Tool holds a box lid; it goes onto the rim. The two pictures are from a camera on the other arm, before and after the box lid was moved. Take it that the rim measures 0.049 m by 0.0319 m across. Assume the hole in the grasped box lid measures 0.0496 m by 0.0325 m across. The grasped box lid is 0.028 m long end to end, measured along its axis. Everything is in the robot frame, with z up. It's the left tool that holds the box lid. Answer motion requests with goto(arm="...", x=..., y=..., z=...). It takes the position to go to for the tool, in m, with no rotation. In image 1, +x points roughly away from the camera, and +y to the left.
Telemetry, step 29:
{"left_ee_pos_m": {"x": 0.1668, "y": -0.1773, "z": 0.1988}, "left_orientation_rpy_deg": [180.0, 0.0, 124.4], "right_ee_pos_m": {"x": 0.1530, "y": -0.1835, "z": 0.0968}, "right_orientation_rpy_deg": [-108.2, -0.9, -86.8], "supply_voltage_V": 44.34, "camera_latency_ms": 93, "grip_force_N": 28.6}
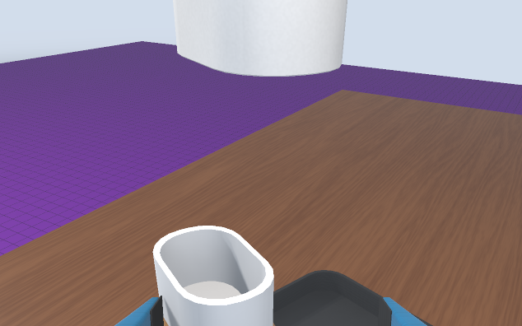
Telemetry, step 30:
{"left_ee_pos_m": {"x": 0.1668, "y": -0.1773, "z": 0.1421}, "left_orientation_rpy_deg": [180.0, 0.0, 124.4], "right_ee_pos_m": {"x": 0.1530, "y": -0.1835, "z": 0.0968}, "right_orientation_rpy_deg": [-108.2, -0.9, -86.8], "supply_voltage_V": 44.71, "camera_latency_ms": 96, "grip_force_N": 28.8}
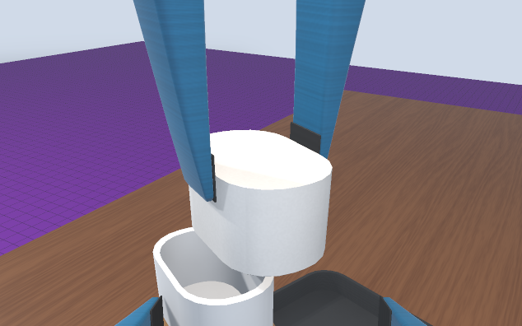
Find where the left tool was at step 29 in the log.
{"x": 0.1668, "y": -0.1773, "z": 0.1988}
